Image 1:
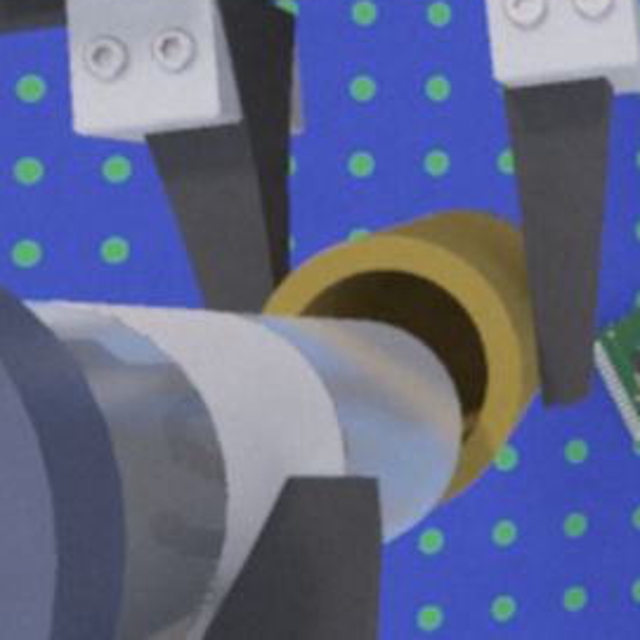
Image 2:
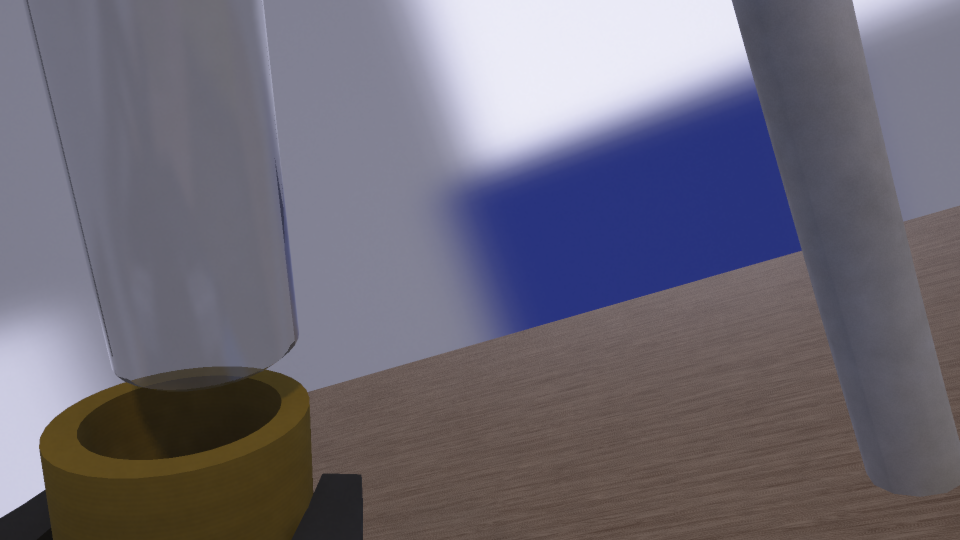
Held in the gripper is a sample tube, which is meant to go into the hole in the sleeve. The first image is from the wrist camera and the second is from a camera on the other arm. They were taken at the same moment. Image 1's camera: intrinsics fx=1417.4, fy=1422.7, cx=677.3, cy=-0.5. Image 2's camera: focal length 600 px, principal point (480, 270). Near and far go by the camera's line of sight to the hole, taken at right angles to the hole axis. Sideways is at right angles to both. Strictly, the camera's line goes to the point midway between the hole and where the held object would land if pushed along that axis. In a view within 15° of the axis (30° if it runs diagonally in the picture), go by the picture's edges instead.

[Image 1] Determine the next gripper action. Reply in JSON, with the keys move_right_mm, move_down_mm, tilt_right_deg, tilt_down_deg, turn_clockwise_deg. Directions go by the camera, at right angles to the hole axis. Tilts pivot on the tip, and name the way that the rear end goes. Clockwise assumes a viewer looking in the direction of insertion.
{"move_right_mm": 1.3, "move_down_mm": -4.8, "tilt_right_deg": 0, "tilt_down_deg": 9, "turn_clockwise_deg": 0}

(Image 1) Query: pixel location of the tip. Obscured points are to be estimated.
(355, 431)

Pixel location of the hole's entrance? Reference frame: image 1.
(383, 375)

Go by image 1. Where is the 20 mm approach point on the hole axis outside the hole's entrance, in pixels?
(338, 410)

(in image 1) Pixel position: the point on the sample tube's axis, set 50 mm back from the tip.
(192, 472)

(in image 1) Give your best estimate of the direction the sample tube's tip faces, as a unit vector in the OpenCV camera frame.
[0.03, 0.23, 0.97]

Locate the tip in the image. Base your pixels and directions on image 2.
(211, 349)

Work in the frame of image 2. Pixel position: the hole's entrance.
(185, 411)

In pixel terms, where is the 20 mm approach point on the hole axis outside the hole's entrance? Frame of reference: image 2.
(172, 265)

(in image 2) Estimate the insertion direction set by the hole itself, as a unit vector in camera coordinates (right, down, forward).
[-0.03, 0.97, 0.22]

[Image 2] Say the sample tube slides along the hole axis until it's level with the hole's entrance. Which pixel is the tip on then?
(214, 397)

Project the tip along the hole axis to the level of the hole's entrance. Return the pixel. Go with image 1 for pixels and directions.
(371, 418)
